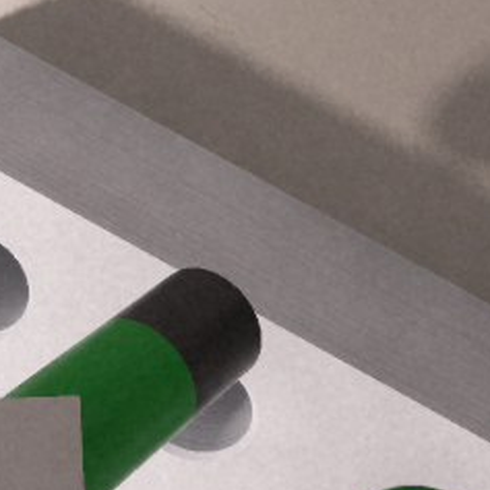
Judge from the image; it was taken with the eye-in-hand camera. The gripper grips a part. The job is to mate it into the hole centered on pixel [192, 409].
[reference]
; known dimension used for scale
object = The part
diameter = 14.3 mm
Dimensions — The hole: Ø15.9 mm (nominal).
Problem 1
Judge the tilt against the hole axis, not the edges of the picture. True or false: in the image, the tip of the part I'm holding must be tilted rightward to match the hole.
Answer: False
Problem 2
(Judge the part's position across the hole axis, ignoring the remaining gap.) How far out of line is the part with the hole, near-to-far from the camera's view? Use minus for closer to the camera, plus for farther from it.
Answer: -21.7 mm
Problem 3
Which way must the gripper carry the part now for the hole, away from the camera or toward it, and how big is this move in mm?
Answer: Away from the camera, 21.7 mm.
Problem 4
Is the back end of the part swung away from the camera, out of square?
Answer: Yes
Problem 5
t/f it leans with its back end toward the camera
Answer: false
